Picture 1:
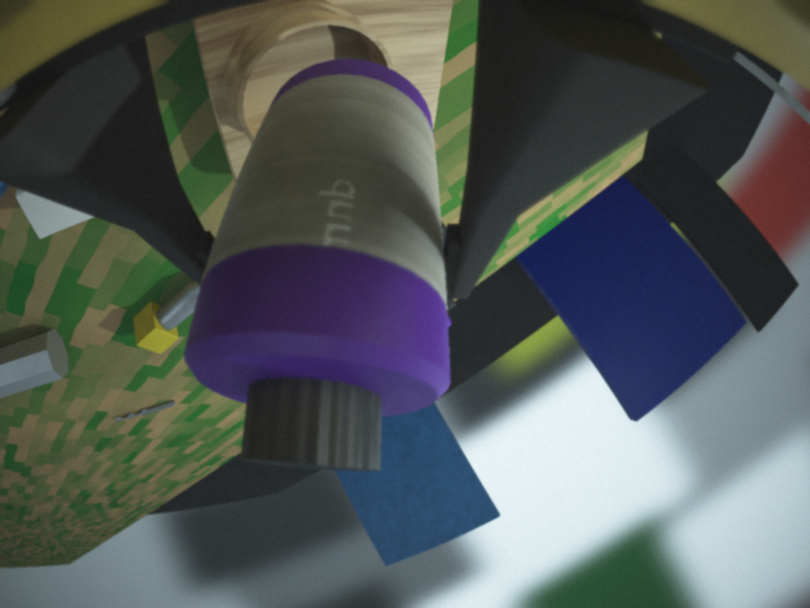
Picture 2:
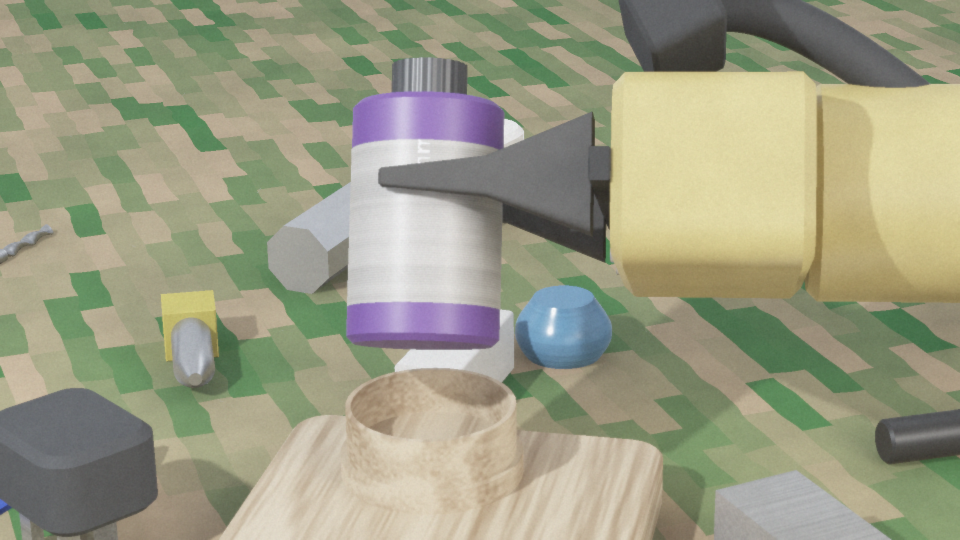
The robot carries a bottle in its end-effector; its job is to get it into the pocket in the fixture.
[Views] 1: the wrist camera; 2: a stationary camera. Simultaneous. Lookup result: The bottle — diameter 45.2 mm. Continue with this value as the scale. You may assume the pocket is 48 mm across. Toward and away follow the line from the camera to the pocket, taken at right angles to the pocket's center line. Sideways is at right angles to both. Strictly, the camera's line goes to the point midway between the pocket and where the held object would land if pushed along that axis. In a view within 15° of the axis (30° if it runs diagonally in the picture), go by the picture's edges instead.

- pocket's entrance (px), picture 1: [320, 97]
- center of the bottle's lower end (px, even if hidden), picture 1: [349, 128]
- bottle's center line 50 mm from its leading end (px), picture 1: [325, 283]
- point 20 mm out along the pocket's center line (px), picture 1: [342, 125]
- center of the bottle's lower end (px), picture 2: [422, 345]
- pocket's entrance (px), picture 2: [430, 403]
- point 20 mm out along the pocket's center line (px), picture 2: [429, 342]
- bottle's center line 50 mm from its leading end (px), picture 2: [427, 177]
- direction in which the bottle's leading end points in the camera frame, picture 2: [-0.02, 0.99, -0.11]
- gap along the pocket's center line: 20 mm
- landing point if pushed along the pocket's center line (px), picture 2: [424, 405]
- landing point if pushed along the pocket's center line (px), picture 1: [326, 100]
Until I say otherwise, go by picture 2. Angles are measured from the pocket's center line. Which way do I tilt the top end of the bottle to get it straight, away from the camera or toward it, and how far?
Toward the camera, 27.8 degrees
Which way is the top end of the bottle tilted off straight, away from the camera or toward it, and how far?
Away from the camera, 27.8 degrees
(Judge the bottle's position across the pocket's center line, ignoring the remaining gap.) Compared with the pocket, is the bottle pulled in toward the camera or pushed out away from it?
Pulled in
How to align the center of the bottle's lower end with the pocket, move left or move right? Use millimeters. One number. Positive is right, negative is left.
2
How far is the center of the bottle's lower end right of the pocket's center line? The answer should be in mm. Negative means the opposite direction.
-2
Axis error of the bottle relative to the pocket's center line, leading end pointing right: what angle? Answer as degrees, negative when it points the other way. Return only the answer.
-3.0
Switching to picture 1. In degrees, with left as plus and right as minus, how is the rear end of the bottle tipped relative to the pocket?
+25.8°
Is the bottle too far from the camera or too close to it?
Too far from the camera, by 2 mm.
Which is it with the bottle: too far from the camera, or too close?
Too far from the camera, 2 mm.
